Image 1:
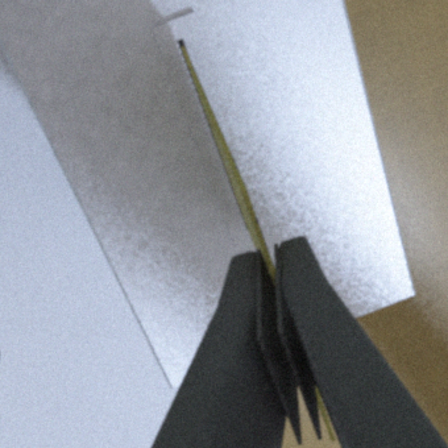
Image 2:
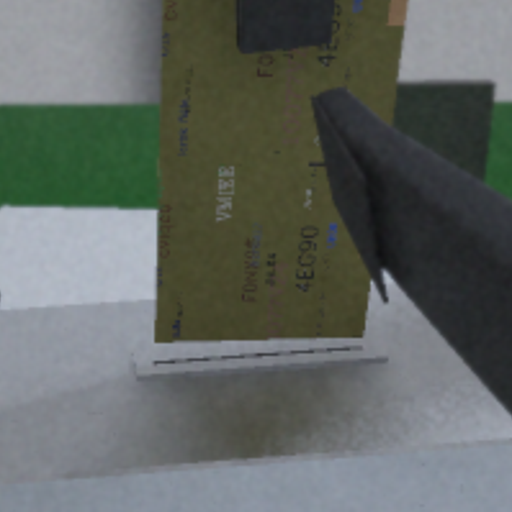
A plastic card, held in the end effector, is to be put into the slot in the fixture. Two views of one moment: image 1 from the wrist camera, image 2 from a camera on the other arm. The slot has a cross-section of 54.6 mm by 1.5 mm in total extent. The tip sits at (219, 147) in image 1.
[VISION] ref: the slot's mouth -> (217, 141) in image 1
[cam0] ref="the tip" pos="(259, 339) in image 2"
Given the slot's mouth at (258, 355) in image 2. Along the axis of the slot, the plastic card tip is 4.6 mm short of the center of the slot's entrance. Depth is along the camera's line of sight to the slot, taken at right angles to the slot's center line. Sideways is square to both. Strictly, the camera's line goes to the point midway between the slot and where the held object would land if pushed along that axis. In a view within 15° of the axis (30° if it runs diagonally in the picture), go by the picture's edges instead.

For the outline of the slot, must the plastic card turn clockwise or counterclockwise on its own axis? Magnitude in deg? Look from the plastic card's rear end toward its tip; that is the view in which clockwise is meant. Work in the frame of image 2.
0°
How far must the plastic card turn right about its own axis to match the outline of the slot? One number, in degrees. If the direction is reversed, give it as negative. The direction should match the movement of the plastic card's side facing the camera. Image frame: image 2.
0
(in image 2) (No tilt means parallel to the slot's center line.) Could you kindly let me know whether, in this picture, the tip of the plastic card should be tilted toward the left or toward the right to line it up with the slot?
The tip should be tilted toward the right.
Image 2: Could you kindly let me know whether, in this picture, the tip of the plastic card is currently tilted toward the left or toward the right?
The tip is tilted toward the left.
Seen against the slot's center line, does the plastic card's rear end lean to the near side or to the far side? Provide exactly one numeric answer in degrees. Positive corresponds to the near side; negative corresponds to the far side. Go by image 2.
1
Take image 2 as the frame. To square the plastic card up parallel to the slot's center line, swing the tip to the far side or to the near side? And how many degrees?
1° to the near side
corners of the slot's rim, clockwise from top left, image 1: (178, 43), (184, 41), (251, 226), (246, 228)
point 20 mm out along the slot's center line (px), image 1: (229, 165)
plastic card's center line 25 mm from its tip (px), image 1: (235, 185)
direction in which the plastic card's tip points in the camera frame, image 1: [-0.18, -0.54, 0.82]
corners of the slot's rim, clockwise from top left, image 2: (156, 361), (358, 346), (360, 349), (156, 364)
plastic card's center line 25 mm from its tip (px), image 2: (266, 250)
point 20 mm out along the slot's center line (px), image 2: (259, 284)
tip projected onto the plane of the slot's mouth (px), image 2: (259, 355)
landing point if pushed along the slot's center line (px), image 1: (217, 142)
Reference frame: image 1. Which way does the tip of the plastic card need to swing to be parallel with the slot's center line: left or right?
left
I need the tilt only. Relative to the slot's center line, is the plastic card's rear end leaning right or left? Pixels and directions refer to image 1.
left
